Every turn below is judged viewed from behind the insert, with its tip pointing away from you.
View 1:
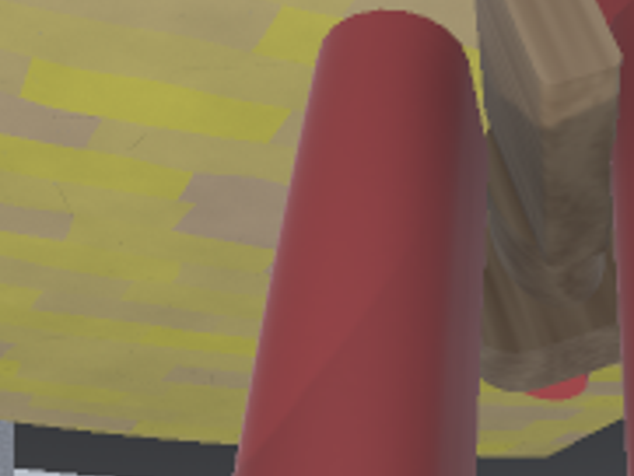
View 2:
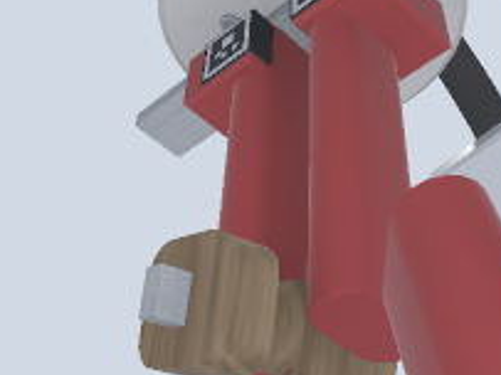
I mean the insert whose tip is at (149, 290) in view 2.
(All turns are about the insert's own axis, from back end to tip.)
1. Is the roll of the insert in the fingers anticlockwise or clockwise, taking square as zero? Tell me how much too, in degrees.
18.2° anticlockwise
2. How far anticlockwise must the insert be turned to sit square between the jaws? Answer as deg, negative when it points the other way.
-18.2
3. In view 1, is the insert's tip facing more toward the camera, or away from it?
Away
